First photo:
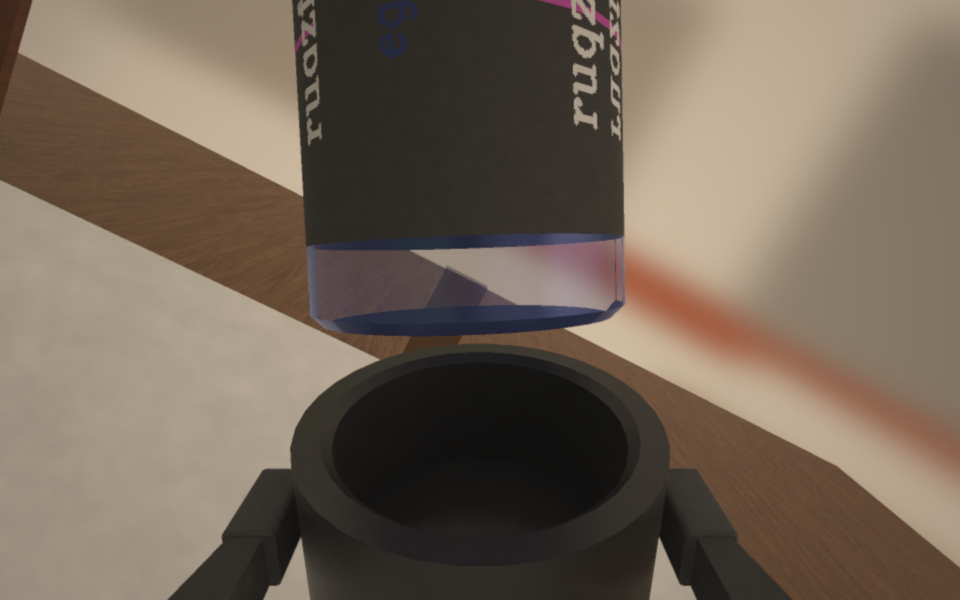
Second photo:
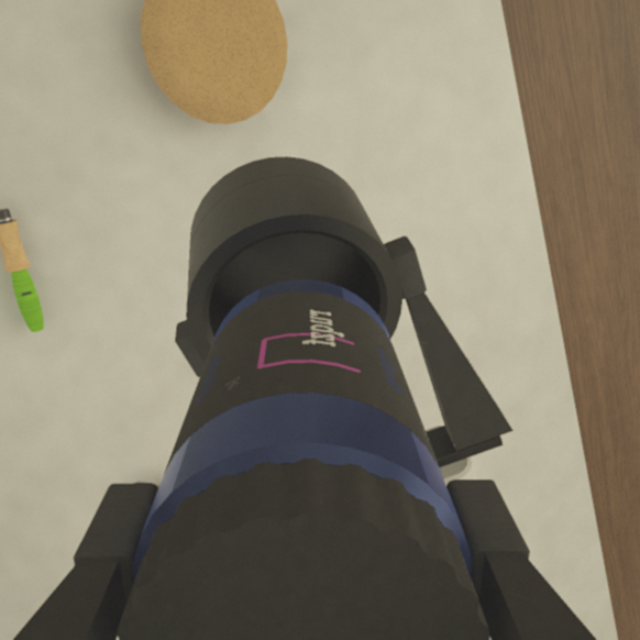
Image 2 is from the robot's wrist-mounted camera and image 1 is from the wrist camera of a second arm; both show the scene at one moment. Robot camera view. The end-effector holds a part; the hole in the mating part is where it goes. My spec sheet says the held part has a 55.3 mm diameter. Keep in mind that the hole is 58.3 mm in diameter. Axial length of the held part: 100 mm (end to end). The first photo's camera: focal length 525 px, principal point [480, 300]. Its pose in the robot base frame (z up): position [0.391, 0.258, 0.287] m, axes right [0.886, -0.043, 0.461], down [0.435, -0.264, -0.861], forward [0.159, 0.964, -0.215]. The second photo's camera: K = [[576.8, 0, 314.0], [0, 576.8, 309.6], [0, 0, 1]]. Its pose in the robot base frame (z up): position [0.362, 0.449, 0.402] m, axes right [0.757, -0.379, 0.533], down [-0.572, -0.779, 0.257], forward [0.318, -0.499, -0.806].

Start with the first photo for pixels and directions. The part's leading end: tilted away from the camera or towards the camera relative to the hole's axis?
towards

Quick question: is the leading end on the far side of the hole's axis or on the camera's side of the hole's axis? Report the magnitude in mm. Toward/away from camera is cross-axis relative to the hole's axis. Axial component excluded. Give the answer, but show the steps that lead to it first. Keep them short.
The first photo: leading end at [468, 316], hole at [480, 419]
The second photo: leading end at [302, 364], hole at [297, 314]
Let g be the gap along the axis, d the offset away from the first photo's camera, and s the offset to the right in the first photo
s ≈ -2.1 mm
In the first photo it looks 18.3 mm out along the axis: 0.84 g + 0.54 d + 0.01 s = 18.3
In the second photo it looks 15.1 mm out along the axis: 0.57 g - 0.81 d - 0.15 s = 15.1
Solving: g = 23.1 mm, d = -2.0 mm
Final answer: camera's side, 2.0 mm

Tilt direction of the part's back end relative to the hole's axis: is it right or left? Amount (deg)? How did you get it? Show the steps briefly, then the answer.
Leading end at [468, 316]
50 mm back along its center line: [458, 35]
If it were straight, that would be at [467, 8]
The difference has a component of 10.5 px left
At about 6.11 px/mm, that's 10.5 / 6.11 = 1.7 mm
Its back end leans asin(1.7 / 50) = 2° that way, so its leading end points right
Final answer: left, 2 deg

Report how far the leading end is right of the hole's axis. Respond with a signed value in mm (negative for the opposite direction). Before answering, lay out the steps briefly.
Leading end at [468, 316], hole at [480, 419]
Gap along the axis ≈ 23.1 mm
Pushed straight in, it lands at [469, 424]
Its miss has a component of 10.7 px left
Scale that way ≈ 5.0 px/mm
Offset = 10.7 / 5.0 = 2.1 mm
Final answer: -2.1
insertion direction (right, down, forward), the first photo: [0.00, 0.94, 0.34]
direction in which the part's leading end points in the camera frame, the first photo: [0.03, 1.00, 0.07]
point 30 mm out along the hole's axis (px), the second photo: [310, 372]
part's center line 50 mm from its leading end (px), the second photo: [303, 459]
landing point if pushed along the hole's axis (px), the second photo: [293, 321]
